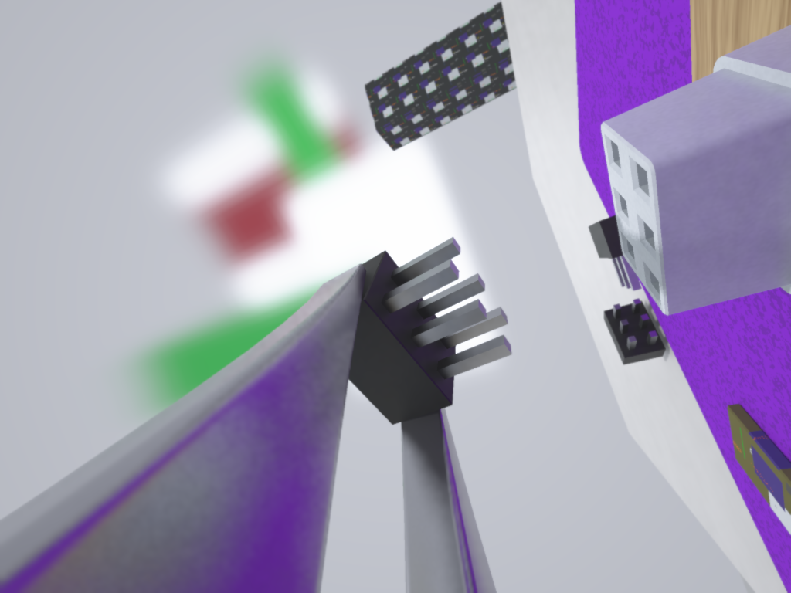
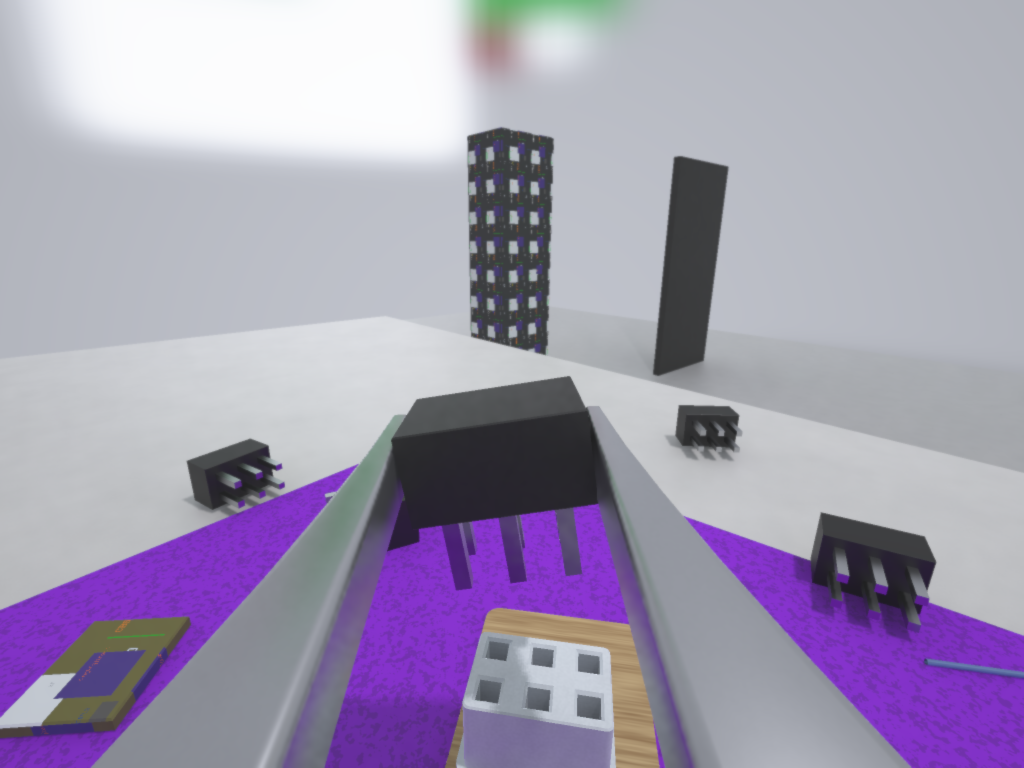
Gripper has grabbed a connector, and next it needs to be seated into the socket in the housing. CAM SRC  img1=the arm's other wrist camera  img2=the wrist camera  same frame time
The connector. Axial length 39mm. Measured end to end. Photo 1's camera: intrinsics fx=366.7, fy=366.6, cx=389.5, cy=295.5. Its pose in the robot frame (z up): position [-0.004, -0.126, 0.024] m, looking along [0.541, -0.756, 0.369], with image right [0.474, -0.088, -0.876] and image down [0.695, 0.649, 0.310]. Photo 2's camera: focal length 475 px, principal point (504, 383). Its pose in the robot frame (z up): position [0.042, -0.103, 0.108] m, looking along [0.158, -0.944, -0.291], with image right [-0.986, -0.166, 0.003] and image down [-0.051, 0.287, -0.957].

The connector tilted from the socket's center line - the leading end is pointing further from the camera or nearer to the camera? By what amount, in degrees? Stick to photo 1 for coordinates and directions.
6° nearer
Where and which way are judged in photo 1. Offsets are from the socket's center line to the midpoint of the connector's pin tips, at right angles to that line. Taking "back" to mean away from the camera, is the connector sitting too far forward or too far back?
too far back
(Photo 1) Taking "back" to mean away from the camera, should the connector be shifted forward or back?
forward
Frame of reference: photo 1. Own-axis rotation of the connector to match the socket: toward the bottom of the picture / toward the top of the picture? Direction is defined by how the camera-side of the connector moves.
Down
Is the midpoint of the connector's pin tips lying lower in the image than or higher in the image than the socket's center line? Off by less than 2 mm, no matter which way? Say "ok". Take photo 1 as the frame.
Lower
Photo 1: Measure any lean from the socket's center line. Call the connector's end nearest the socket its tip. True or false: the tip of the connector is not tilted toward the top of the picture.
False
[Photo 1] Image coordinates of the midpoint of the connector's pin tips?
(482, 294)
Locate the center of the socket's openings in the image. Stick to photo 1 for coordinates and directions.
(633, 221)
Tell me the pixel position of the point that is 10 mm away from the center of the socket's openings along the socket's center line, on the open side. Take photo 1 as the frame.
(579, 239)
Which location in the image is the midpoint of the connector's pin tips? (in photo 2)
(518, 559)
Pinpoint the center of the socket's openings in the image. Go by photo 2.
(540, 674)
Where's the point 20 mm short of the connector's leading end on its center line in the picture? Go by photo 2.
(504, 482)
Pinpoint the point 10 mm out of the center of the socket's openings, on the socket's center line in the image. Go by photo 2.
(541, 643)
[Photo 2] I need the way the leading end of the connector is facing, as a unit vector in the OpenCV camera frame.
[0.16, 0.95, 0.26]
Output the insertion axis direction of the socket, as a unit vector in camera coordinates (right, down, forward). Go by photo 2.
[0.00, 0.96, 0.29]
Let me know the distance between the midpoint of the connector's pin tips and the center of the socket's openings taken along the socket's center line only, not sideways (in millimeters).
33.2
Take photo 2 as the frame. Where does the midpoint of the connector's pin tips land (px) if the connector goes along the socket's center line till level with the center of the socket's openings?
(516, 671)
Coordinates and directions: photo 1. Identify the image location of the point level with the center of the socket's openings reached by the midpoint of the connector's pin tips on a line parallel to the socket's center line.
(636, 244)
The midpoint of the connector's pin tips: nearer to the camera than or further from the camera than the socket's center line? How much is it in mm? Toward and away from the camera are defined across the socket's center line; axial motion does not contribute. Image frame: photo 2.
0.5 mm further
